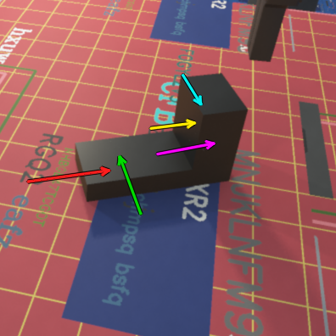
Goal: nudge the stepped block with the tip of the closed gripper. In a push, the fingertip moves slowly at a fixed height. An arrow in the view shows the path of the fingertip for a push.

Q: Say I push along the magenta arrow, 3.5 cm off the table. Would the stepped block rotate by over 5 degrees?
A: Yes
